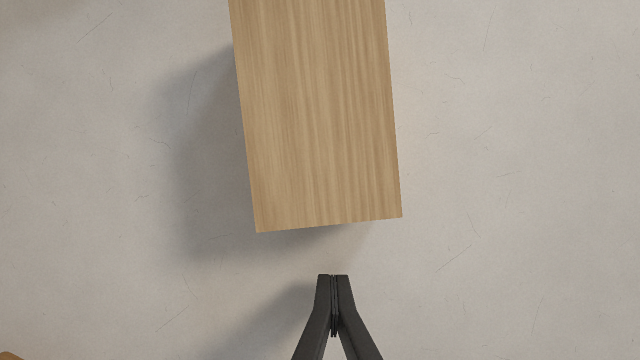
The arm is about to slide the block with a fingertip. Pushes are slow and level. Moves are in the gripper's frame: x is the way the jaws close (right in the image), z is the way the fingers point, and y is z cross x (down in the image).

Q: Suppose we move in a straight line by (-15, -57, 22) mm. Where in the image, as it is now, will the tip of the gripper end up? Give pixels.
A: (304, 162)

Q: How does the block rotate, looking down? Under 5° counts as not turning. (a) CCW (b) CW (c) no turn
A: b

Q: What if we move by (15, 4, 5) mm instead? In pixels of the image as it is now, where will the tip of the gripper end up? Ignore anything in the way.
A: (360, 284)
